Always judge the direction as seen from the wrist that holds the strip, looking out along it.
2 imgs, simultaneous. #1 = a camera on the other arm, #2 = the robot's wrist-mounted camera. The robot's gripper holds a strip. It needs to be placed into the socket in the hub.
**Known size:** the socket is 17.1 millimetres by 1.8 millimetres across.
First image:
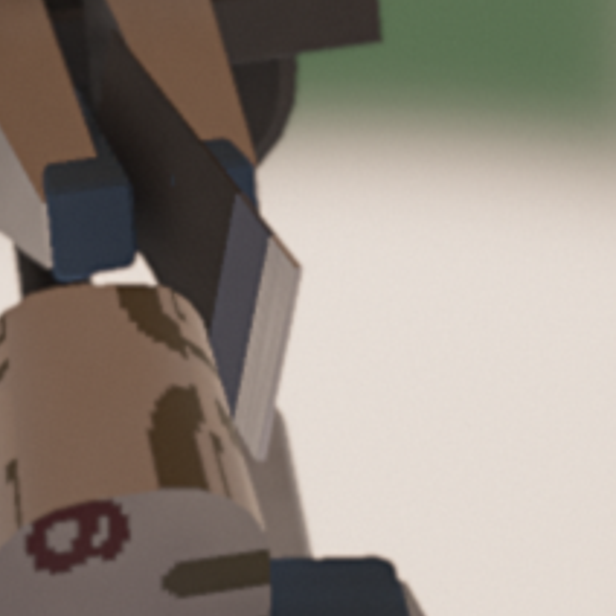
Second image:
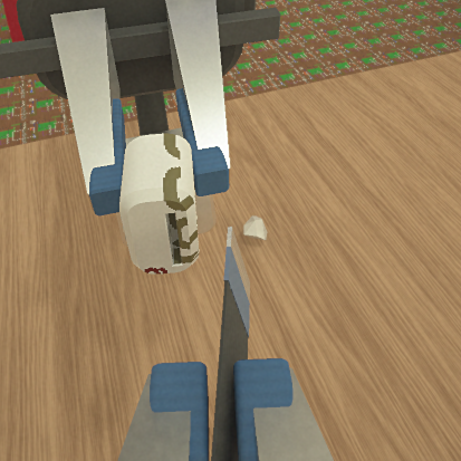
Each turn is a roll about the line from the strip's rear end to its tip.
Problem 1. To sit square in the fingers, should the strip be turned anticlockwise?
No

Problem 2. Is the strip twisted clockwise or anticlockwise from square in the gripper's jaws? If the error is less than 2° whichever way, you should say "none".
Anticlockwise
